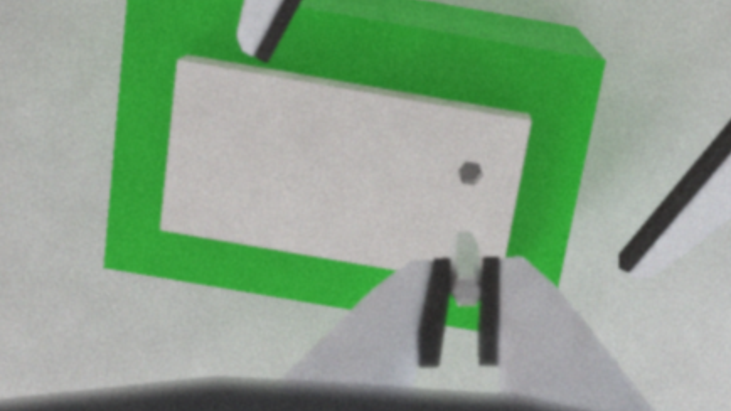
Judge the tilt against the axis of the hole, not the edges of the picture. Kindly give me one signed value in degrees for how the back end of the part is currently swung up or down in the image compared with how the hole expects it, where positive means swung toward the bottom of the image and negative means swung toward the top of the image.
-3°
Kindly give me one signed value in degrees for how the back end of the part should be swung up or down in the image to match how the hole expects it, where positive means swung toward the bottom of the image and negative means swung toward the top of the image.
+3°
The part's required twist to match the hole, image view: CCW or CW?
CW
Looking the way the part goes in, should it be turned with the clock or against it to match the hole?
With it
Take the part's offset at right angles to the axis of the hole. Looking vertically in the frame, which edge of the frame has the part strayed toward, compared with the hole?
The bottom edge
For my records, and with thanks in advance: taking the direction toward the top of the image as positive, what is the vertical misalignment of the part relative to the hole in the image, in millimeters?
-3.2 mm
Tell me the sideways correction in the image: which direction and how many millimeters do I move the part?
Right, 1.0 mm
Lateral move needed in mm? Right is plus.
1.0 mm
